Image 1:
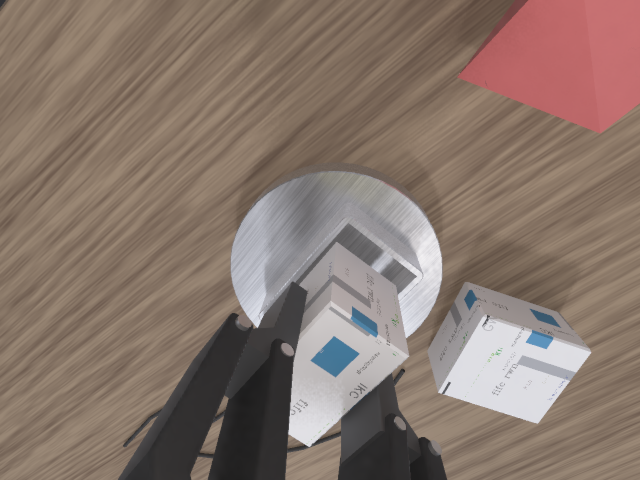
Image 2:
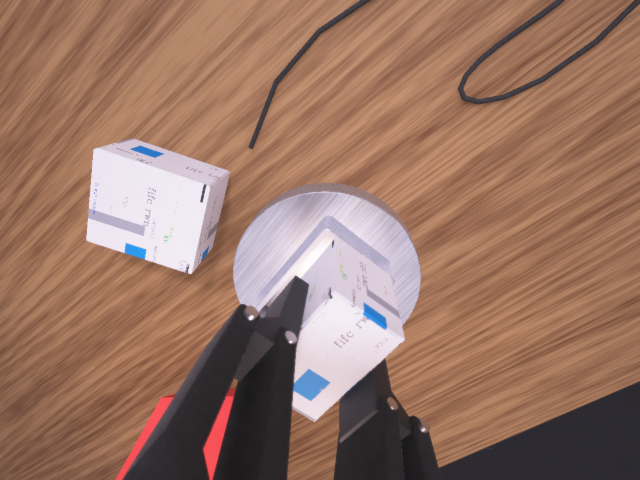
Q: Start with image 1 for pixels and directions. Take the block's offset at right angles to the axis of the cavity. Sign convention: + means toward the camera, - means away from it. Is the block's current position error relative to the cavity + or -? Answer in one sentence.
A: The error is -.

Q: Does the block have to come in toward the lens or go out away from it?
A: in

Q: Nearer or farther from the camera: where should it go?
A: nearer

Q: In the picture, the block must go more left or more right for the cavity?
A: More right

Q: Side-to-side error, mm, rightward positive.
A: -4.4 mm
